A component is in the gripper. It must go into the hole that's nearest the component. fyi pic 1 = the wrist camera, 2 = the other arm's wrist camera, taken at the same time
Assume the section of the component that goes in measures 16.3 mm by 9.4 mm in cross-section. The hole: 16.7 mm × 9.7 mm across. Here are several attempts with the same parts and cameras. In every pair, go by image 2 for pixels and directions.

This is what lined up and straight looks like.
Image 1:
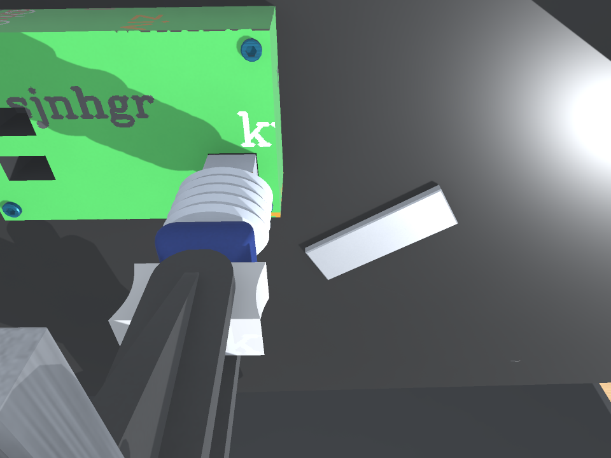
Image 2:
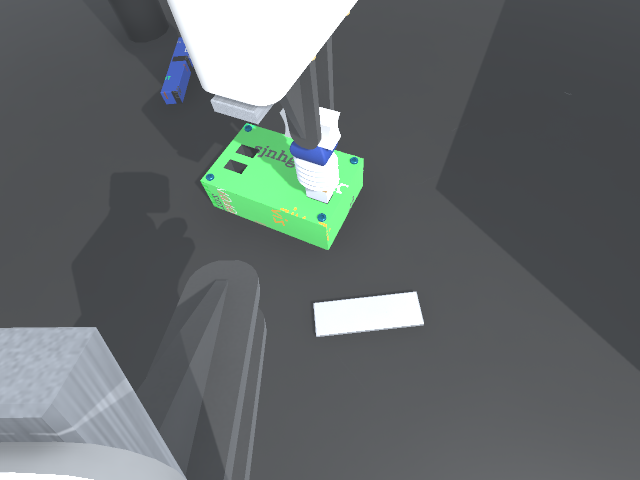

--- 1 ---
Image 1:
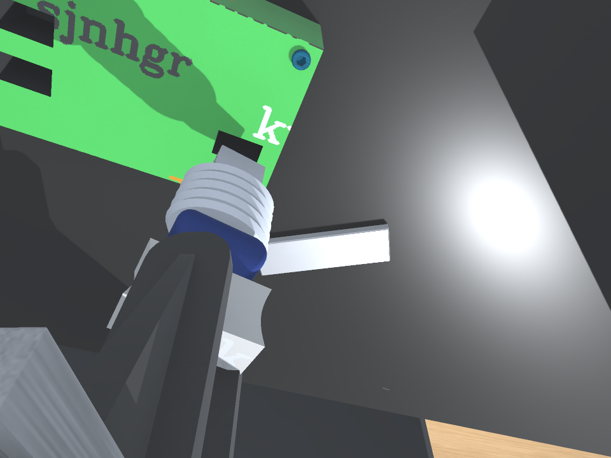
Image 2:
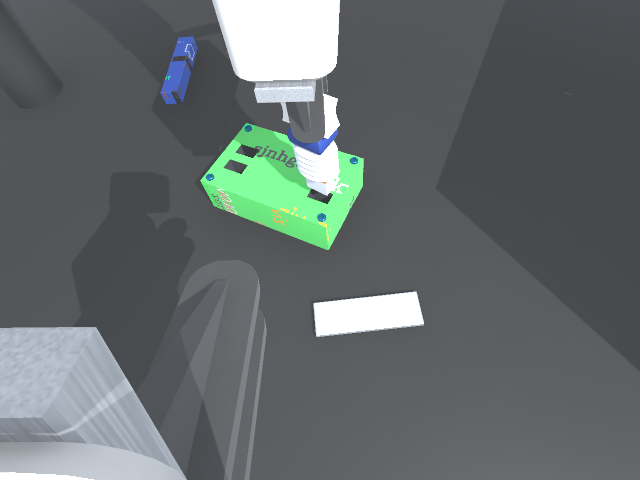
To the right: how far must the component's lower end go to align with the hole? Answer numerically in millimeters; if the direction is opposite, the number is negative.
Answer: -2
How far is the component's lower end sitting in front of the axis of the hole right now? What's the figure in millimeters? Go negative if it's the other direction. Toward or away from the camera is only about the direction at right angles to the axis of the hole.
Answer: 1
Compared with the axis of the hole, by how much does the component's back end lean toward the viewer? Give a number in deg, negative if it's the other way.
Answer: 0
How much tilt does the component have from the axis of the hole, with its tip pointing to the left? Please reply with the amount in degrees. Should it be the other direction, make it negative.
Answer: -2
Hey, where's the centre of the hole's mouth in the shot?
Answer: (320, 195)
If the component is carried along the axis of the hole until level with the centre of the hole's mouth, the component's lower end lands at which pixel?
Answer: (322, 196)

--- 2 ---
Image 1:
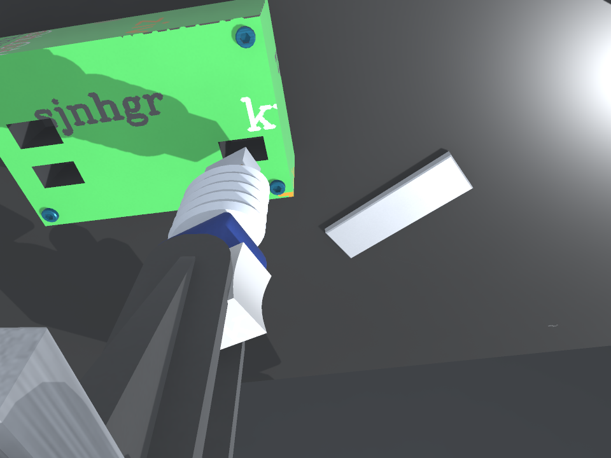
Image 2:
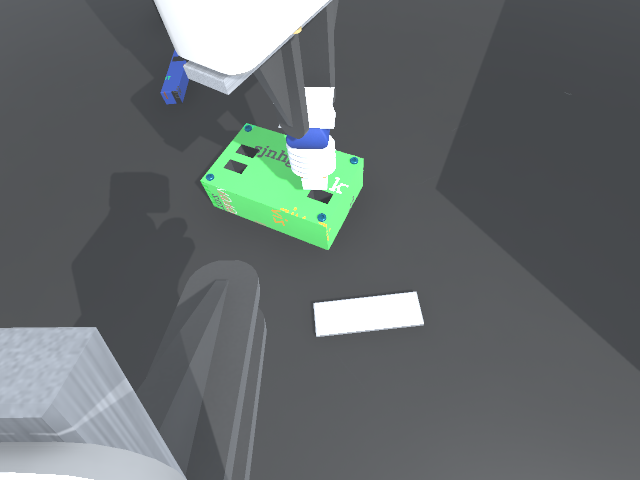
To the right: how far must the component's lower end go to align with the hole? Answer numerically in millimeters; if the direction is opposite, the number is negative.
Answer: 2
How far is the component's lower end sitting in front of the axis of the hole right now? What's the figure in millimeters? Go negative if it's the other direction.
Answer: -1
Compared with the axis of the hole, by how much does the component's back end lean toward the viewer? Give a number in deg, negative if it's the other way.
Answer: 0
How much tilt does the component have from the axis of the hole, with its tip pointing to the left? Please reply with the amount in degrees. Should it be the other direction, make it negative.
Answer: 0
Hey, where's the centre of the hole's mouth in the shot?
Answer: (320, 195)
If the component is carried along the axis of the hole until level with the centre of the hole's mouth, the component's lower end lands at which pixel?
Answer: (317, 194)

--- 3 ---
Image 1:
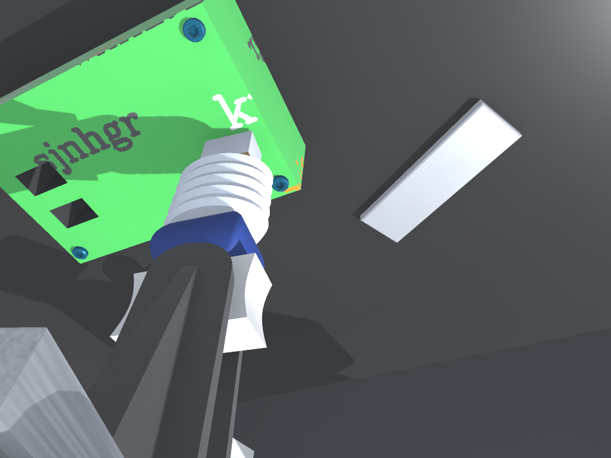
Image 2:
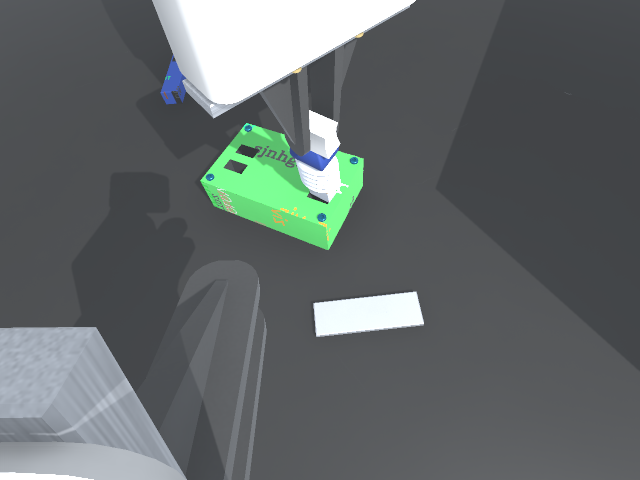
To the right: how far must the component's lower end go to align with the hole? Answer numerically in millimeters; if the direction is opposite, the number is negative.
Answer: -3
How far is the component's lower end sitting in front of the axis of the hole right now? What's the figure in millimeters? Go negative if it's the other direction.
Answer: -1
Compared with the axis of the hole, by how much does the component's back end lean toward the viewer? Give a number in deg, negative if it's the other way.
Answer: 5
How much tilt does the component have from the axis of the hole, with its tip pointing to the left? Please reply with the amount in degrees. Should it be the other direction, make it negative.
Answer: -3
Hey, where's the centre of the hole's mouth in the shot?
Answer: (320, 195)
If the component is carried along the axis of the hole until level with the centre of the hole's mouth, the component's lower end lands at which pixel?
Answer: (323, 194)

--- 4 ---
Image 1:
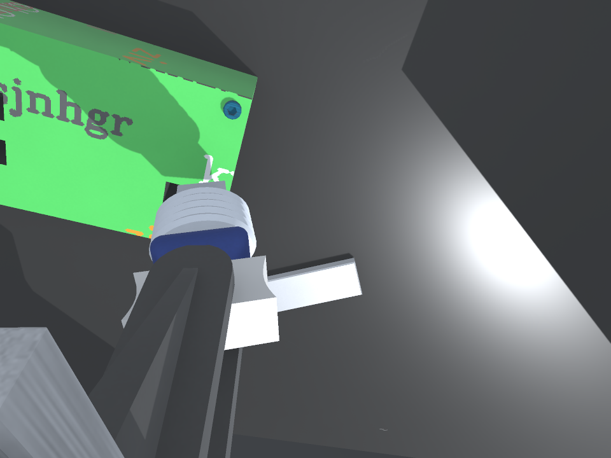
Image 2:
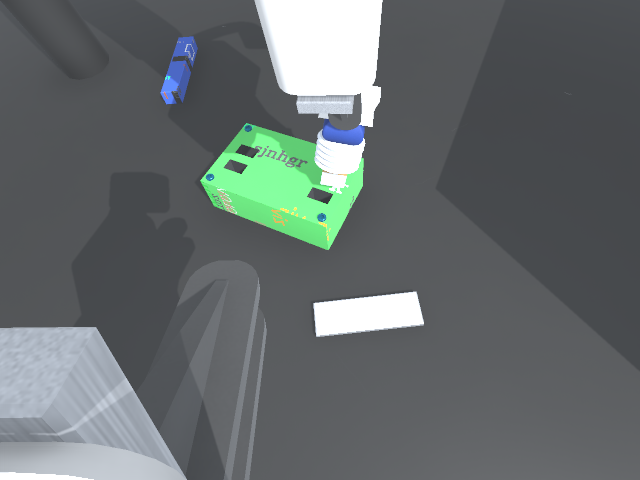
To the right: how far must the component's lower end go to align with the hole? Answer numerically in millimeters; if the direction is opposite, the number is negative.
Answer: -10
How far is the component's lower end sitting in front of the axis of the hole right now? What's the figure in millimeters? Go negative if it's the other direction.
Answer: -4
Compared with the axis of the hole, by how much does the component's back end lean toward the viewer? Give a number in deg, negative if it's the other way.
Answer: -1
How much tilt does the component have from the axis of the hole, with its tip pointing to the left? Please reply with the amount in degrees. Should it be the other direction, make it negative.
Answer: 11
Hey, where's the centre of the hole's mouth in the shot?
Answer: (320, 195)
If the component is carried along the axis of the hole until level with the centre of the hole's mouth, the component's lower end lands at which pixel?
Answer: (333, 189)

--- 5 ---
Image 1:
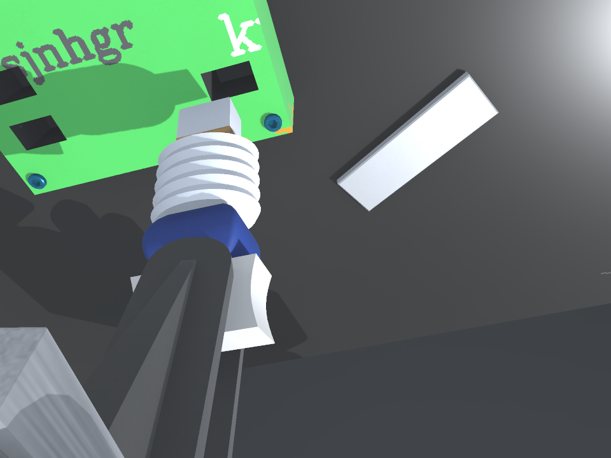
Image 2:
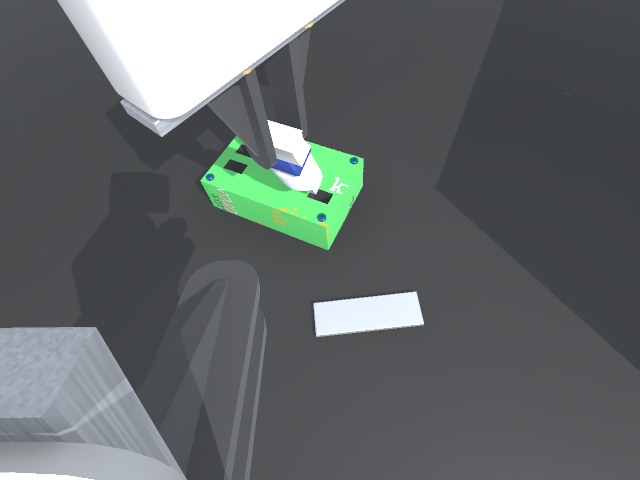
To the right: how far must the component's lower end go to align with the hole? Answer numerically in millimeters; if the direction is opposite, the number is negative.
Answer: 7
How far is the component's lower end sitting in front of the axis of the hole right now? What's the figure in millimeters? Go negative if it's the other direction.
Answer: 0
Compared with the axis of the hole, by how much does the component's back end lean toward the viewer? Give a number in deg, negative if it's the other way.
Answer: 17
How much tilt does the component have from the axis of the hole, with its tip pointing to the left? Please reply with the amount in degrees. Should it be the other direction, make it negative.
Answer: -11
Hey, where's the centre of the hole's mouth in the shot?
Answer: (320, 195)
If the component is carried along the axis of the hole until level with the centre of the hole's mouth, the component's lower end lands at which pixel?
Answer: (310, 197)
